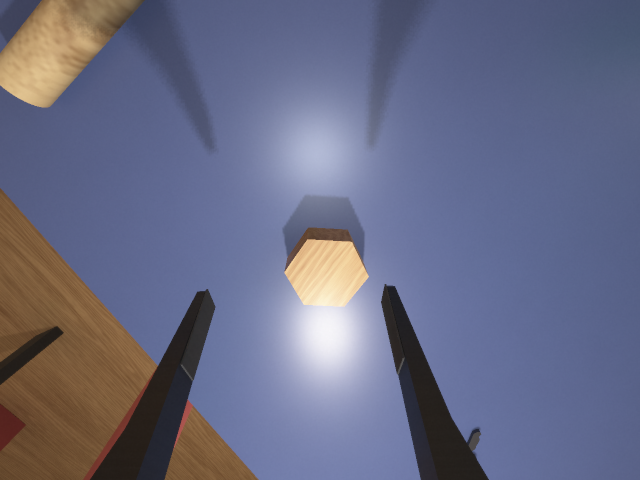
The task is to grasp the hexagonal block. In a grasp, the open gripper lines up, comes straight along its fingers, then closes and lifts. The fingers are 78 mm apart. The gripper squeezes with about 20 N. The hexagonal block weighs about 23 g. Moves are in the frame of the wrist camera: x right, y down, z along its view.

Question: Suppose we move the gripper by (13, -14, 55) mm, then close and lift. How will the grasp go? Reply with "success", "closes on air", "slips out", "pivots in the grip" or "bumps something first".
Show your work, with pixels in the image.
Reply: Open fingertips: (264, 259) and (384, 255)
Their height above the table: 8 mm
Way in: clear.
The fingers overlap it by 17 mm from their tips.
Width at the pads: 51 mm
Once gripped, the pads press on it head-on.
Weight: about 23 g
Center of mass: (326, 266)
The pads can hold that.
Answer: success

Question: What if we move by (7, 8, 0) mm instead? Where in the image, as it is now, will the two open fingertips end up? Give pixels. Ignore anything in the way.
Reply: (228, 315) and (398, 310)

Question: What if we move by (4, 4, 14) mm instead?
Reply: (230, 300) and (384, 296)

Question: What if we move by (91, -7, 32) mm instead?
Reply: (393, 273) and (529, 269)

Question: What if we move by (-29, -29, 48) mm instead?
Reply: (194, 236) and (318, 233)
